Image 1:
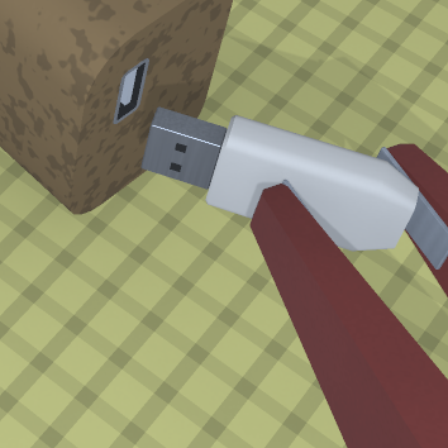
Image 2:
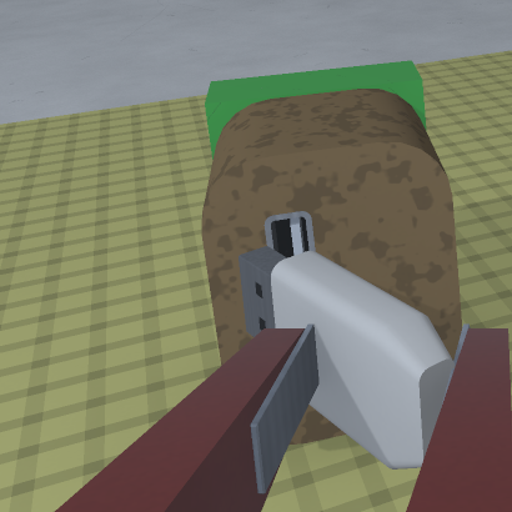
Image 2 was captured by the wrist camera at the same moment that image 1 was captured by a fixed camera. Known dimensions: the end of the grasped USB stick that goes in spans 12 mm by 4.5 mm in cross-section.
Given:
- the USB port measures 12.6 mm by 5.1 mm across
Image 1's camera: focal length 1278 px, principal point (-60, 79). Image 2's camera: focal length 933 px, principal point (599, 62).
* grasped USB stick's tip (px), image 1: (149, 137)
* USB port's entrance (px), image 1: (130, 91)
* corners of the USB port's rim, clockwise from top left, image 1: (125, 75), (145, 61), (136, 106), (116, 121)
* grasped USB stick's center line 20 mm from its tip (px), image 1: (265, 174)
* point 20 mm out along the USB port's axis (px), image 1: (216, 163)
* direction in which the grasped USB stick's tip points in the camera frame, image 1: [-0.93, -0.29, 0.23]
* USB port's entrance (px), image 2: (292, 256)
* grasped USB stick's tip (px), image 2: (256, 288)
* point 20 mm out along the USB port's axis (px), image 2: (294, 320)
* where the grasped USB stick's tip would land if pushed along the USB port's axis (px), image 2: (258, 261)
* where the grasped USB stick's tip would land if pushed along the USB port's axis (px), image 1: (110, 105)
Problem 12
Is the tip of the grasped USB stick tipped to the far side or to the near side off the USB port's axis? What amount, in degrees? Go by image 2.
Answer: 4° to the far side
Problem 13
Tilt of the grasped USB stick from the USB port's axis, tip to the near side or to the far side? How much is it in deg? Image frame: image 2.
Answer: 4° to the far side
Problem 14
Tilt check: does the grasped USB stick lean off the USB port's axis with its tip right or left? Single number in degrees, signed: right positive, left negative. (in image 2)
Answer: -28
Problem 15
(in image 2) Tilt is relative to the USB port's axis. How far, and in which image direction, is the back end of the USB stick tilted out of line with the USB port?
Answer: 28° to the right
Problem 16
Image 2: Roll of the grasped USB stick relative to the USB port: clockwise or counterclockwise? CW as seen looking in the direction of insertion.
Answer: clockwise
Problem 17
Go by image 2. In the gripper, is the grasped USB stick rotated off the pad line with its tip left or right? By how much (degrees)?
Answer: 46° left
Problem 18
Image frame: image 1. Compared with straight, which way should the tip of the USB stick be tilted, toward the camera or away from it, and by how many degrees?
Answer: Away from the camera, 17°
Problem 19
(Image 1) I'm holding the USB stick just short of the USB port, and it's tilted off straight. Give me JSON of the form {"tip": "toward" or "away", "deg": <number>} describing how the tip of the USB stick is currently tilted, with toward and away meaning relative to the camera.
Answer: {"tip": "toward", "deg": 17}
